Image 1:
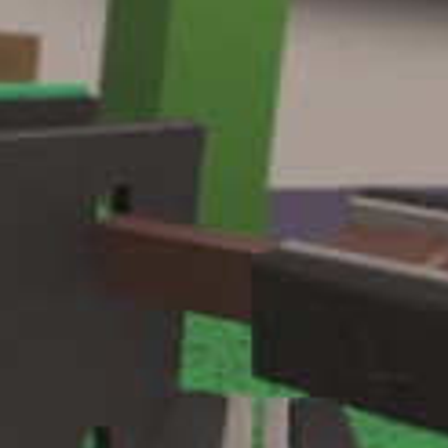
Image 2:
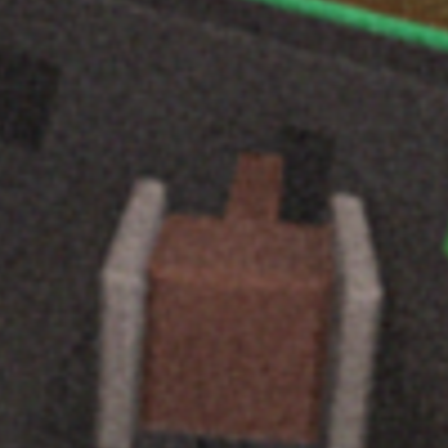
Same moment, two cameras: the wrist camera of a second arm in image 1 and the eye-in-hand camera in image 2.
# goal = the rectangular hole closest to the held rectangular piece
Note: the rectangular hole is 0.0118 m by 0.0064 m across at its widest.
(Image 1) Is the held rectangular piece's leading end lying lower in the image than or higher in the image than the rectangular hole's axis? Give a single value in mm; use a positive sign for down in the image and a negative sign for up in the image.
3.8
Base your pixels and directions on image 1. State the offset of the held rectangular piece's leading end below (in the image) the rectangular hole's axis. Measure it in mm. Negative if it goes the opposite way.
3.8
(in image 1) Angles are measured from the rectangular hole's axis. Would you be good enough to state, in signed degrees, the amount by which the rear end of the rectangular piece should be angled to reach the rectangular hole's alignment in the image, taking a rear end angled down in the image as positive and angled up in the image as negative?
+6°
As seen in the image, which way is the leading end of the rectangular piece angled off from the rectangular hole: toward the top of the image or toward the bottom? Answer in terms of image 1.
bottom
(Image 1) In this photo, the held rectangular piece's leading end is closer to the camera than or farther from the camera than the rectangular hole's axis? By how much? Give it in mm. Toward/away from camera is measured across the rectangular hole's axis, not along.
2.8 mm closer
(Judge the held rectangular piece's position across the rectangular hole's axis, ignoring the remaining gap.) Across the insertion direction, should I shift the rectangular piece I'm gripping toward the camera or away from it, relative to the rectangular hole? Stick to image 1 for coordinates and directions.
I should shift it away from the camera.
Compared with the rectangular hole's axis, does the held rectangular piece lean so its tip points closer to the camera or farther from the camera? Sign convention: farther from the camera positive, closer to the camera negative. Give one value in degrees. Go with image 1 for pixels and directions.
-1
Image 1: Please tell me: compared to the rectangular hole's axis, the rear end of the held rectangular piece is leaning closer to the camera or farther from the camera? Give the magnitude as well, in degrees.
1 degree farther
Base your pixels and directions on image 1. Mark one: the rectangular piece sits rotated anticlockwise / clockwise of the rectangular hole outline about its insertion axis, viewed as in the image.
anticlockwise
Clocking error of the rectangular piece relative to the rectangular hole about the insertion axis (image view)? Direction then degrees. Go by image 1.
CCW 10 deg
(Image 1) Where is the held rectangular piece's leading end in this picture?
[102, 251]
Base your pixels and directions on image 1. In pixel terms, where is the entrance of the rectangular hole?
[114, 228]
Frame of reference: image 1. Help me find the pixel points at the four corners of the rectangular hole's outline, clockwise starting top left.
[102, 190], [133, 186], [126, 263], [95, 269]
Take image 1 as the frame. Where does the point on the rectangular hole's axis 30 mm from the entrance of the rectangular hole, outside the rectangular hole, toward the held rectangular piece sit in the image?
[283, 281]
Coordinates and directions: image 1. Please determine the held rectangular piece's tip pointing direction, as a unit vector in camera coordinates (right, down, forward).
[-0.85, -0.08, 0.52]
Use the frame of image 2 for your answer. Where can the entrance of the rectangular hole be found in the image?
[297, 179]
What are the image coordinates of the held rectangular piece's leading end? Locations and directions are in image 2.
[259, 195]
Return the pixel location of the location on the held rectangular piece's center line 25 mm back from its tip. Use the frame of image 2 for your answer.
[249, 259]
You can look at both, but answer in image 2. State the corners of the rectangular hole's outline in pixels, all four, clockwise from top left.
[283, 127], [336, 141], [310, 230], [259, 216]
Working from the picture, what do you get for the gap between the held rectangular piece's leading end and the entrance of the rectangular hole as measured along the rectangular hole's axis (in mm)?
1.7
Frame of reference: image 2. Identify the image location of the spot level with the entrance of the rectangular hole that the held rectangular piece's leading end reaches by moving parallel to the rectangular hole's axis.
[260, 190]
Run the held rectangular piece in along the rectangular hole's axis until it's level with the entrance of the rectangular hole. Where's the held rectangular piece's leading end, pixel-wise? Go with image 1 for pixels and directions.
[94, 248]
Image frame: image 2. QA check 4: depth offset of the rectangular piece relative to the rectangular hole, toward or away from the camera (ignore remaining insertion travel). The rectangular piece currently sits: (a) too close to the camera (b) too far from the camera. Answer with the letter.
b
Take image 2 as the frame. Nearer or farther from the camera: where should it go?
nearer
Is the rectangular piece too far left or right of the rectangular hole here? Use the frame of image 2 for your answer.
left
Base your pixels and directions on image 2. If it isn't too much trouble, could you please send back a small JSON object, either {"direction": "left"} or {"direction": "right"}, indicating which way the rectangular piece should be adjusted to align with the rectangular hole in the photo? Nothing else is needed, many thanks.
{"direction": "right"}
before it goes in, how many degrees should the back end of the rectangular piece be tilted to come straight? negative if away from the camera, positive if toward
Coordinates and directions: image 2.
-5°
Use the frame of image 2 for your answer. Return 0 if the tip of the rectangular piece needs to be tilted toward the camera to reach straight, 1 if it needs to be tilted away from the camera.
0
